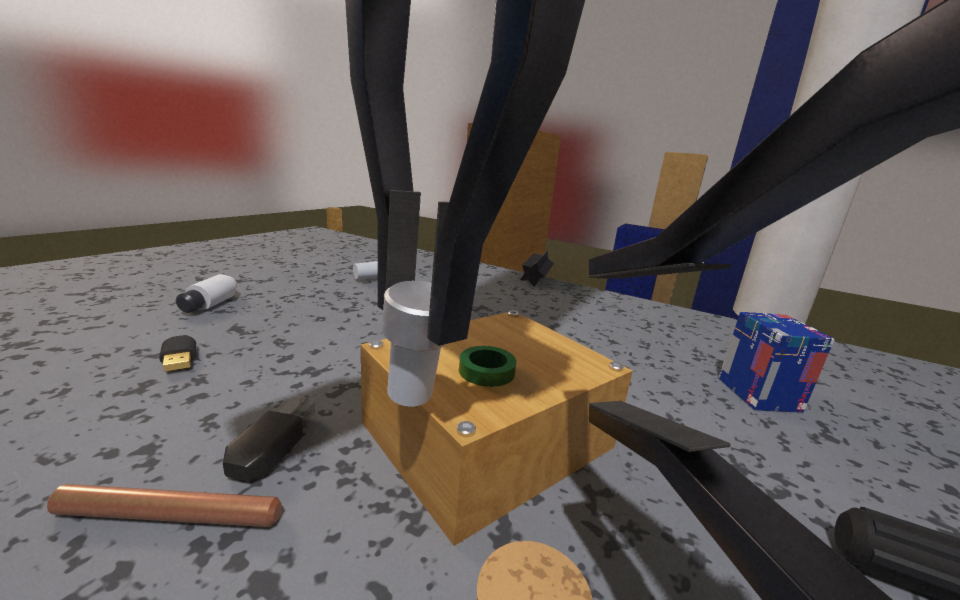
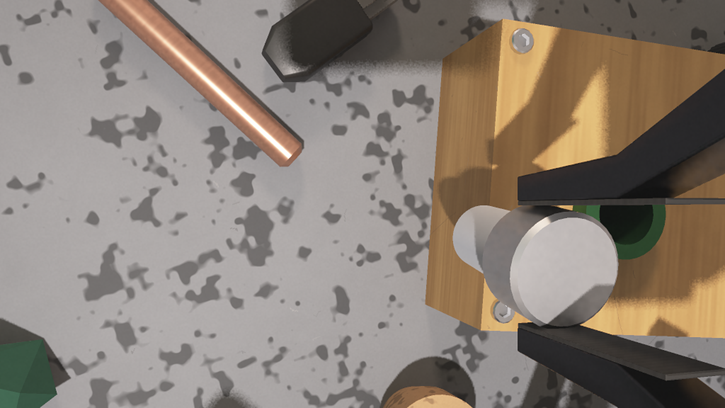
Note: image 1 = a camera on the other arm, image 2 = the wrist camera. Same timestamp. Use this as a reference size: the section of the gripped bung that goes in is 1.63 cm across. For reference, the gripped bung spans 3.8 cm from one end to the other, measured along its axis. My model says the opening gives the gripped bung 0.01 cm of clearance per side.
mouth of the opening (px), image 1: (488, 358)
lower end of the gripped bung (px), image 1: (410, 391)
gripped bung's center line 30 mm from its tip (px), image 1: (419, 316)
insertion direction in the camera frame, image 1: [-0.08, 0.93, 0.35]
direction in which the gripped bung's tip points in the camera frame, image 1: [-0.18, 0.88, 0.43]
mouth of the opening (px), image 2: (626, 213)
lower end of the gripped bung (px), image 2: (481, 236)
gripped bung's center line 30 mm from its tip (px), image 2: (546, 263)
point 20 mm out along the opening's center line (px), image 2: (683, 214)
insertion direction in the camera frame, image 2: [-0.23, 0.00, 0.97]
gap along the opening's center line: 2 mm
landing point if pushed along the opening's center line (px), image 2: (478, 235)
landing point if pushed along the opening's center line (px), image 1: (409, 396)

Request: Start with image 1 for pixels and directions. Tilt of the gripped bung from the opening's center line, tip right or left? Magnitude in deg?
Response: left, 5 degrees

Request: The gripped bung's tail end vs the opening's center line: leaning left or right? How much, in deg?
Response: right, 5 degrees

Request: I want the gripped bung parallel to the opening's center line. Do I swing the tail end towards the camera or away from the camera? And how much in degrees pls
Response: away, 6 degrees

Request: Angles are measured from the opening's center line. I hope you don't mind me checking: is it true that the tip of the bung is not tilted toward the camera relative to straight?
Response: Yes

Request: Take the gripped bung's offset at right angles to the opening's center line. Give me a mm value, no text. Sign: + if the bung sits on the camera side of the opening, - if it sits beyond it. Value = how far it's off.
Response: 32

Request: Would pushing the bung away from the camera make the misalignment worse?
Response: No
